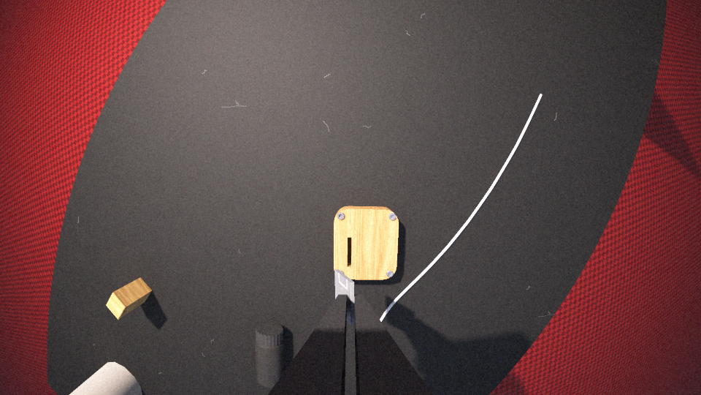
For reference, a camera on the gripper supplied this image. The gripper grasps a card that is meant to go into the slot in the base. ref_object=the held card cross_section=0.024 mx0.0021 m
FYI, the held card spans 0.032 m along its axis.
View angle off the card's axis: 22°
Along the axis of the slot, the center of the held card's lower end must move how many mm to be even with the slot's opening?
Hard to tell at this size: roughly 61 to 87 mm. A closer look would help.
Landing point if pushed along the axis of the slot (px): (340, 257)
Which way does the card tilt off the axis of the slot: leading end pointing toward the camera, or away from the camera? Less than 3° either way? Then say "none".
Away
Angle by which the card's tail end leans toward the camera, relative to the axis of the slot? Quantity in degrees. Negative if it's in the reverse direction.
7
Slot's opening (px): (349, 252)
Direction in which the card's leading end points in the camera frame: [-0.30, 0.02, 0.95]
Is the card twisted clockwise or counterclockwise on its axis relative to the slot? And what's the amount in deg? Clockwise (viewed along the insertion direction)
Counterclockwise, 1°
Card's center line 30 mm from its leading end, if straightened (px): (334, 310)
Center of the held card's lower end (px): (336, 288)
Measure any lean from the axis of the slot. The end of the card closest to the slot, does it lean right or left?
It leans left.
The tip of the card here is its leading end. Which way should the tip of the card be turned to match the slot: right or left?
Right
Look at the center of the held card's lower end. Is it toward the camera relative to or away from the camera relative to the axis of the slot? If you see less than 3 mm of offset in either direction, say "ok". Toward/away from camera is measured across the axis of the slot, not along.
Away
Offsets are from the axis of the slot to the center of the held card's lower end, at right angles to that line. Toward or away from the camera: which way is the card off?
Away from the camera
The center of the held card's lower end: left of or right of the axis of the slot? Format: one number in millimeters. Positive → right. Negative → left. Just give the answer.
-7.1
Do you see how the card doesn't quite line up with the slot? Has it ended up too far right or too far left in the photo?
It's ended up too far left.
